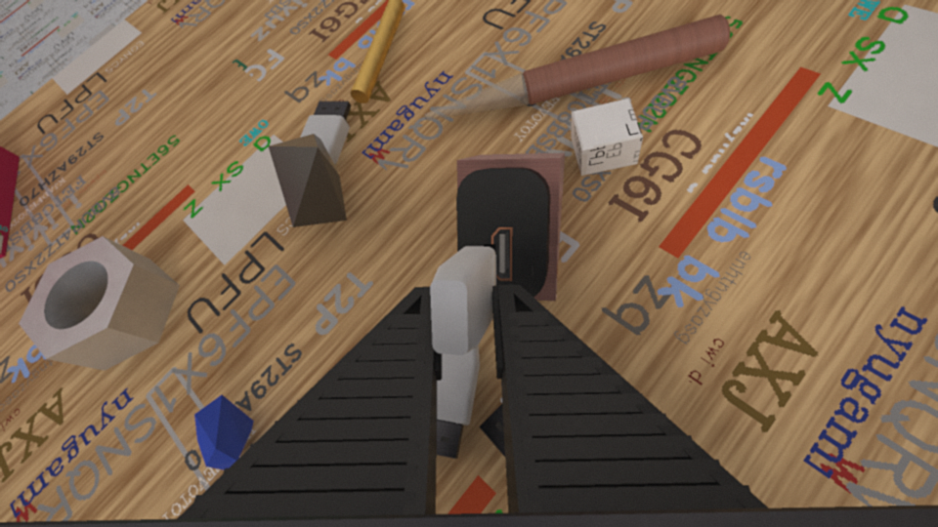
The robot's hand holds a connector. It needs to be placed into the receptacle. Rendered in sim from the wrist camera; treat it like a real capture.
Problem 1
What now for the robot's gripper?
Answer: It's lined up and straight, so guide it straight in.
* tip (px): (487, 272)
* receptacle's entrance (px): (501, 254)
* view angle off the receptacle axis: 15.7 degrees
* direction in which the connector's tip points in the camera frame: [0.25, -0.23, 0.94]
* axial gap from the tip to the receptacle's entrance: 20 mm
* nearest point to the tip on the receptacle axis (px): (487, 271)
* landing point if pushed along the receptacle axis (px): (501, 254)
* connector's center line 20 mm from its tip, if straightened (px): (466, 297)
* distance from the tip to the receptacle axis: 0 mm
